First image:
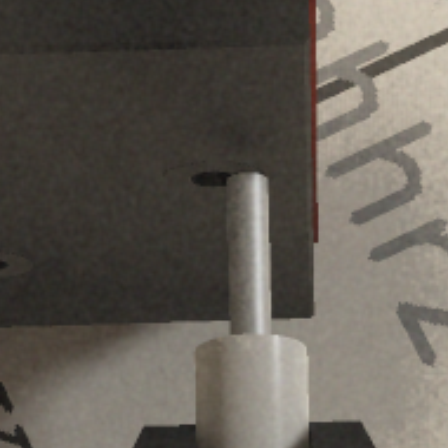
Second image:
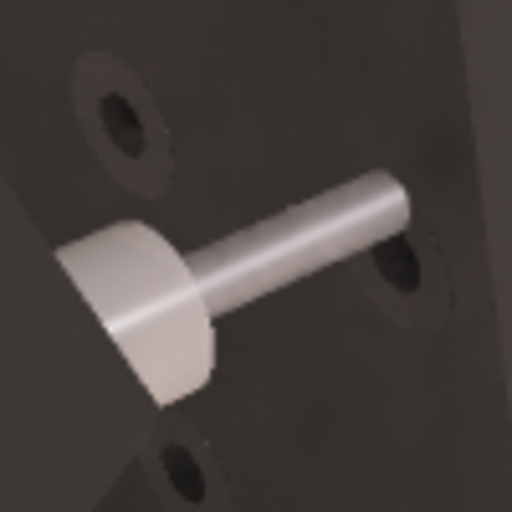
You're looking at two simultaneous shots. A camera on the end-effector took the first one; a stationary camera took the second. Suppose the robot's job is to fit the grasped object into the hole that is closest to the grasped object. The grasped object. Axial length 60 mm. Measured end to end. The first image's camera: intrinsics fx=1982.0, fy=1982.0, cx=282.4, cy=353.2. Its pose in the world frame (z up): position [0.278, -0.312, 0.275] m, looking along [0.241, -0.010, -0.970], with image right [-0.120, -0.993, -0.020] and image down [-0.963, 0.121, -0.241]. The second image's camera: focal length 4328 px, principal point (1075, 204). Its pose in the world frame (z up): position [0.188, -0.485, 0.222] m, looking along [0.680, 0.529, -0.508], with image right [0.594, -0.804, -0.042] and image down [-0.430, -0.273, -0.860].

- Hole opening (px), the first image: (213, 178)
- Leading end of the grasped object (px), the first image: (247, 175)
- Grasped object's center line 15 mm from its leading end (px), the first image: (250, 320)
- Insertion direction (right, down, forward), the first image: [-0.03, -0.97, 0.24]
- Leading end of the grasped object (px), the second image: (394, 197)
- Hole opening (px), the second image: (395, 258)
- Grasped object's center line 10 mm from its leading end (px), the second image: (264, 257)
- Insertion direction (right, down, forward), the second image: [0.67, -0.40, 0.63]
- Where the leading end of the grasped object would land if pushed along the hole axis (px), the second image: (420, 183)
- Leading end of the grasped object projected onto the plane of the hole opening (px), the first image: (246, 155)

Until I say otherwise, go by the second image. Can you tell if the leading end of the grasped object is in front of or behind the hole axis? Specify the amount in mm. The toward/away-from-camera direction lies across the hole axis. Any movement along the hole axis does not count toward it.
7 mm in front

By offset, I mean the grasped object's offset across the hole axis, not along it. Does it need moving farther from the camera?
Yes.

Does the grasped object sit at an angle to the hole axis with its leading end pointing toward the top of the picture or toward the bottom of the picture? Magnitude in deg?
3° down

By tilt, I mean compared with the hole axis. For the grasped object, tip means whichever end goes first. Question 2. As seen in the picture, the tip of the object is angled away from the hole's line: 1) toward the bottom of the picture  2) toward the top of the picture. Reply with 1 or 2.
1

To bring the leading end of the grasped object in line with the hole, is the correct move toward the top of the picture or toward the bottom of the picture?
Down

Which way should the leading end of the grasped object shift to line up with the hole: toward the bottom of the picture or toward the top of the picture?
Down

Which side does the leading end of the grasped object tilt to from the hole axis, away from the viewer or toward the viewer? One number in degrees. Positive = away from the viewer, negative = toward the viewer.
2
